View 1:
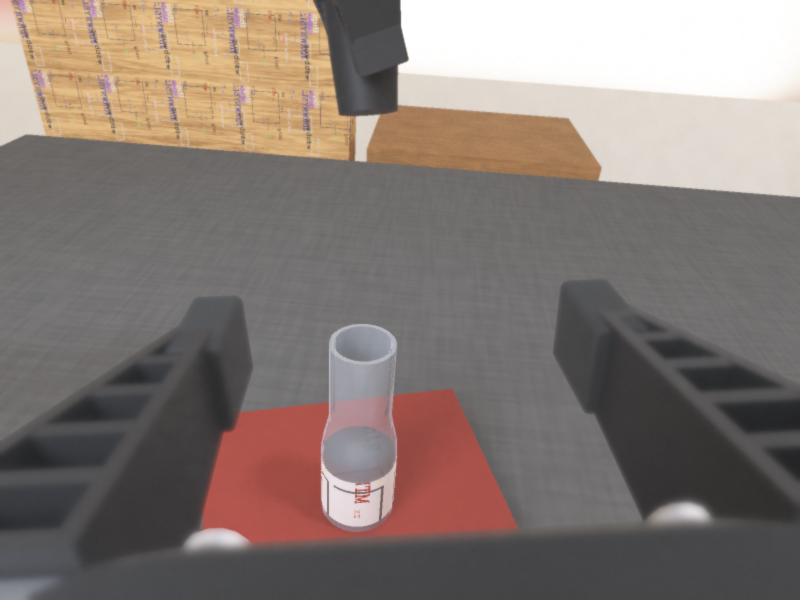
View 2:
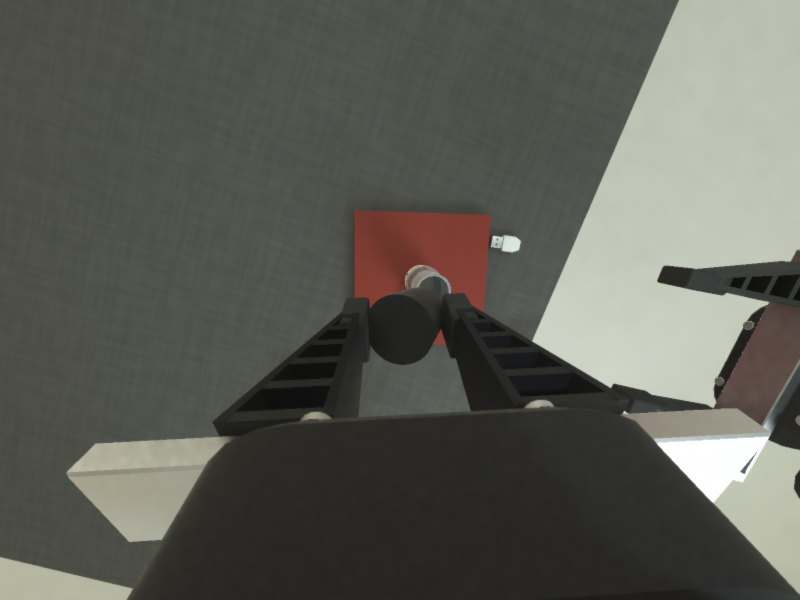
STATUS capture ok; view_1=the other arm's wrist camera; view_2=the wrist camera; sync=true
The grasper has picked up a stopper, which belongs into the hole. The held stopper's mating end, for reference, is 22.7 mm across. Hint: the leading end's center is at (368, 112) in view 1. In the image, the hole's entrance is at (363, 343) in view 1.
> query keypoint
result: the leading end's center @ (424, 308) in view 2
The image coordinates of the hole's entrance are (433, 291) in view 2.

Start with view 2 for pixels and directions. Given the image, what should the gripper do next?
Swing the stopper's tail end 20.9 degrees right, pivoting on its leading end. Move the stopper 17 mm right and 3 mm down in the image. Then push it straight in.
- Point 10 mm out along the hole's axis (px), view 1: (363, 322)
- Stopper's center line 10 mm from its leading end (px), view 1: (366, 81)
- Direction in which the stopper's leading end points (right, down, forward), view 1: [0.07, 0.98, 0.21]
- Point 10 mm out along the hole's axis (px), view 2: (435, 293)
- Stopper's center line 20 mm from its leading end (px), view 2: (410, 319)
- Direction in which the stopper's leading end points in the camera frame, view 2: [0.33, -0.18, 0.93]
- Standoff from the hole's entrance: 85 mm
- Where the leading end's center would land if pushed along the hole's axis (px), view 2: (410, 287)
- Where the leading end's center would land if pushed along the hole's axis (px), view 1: (361, 318)
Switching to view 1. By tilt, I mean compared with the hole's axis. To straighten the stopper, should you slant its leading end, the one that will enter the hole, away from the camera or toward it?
away
